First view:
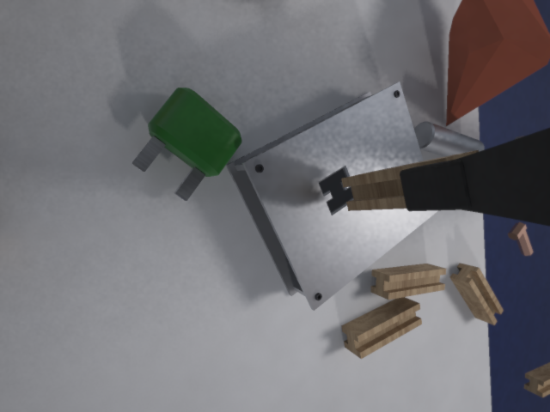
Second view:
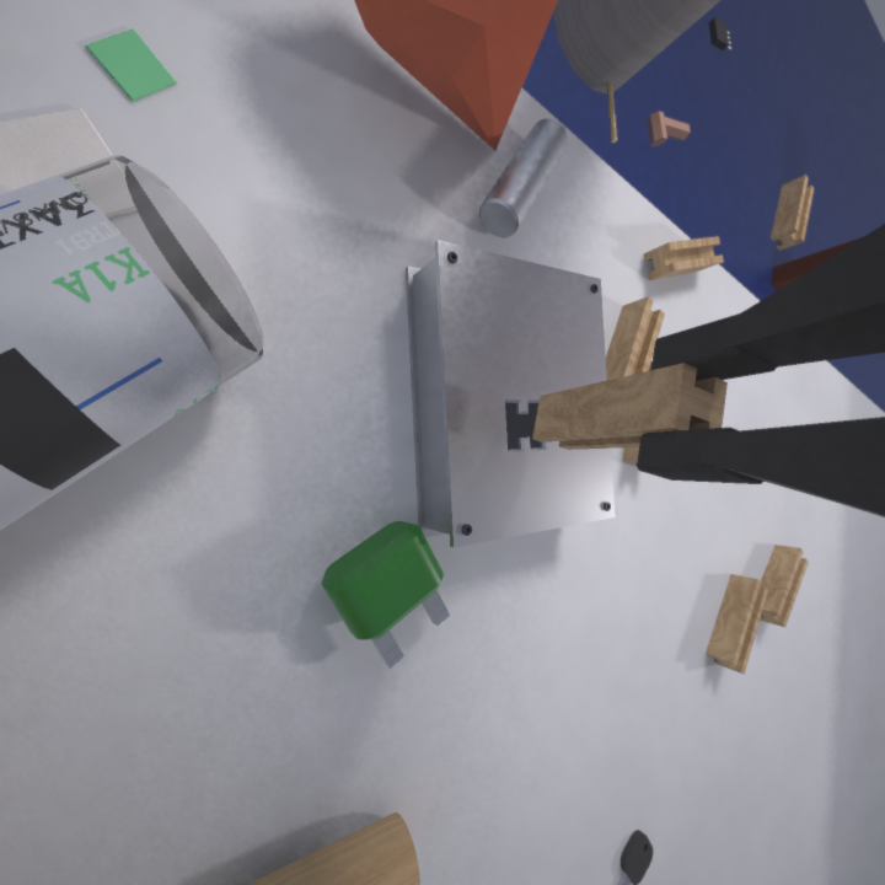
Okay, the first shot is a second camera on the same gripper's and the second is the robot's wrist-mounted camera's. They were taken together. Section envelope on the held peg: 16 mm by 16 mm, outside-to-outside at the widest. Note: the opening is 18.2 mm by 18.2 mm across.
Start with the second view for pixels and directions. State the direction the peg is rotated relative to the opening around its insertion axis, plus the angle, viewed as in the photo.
clockwise, 16°
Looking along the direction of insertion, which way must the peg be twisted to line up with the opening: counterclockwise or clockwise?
counterclockwise
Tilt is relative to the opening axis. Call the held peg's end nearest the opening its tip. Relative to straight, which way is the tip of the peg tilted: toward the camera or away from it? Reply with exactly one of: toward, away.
away
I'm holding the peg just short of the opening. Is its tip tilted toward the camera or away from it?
Away from the camera.
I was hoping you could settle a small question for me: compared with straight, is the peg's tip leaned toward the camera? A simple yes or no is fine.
No
